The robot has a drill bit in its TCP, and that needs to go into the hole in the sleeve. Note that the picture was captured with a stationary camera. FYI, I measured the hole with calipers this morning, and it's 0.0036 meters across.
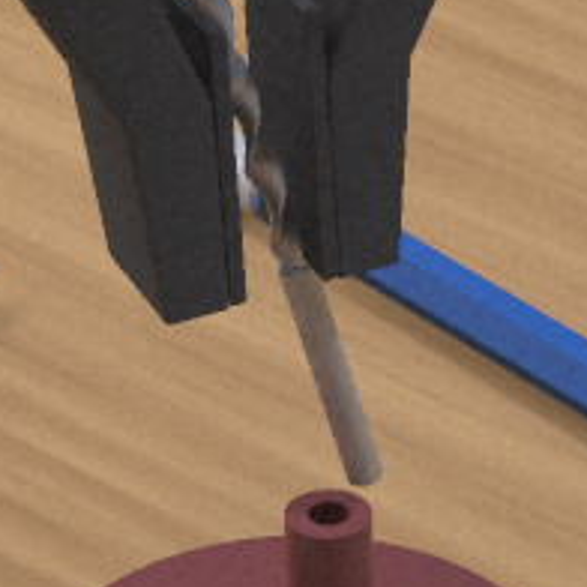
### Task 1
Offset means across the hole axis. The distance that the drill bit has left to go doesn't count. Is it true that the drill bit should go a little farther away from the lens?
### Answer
No
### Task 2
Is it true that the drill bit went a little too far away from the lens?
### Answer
Yes
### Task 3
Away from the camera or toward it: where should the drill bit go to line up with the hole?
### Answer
Toward it
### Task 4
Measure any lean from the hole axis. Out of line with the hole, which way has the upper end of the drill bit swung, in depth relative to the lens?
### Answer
Toward the lens
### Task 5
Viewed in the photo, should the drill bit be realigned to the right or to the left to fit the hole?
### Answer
Left
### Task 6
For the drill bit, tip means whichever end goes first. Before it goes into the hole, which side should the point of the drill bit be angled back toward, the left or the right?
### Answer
It should be angled back toward the left.
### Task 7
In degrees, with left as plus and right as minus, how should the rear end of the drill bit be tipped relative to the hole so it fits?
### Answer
-14°
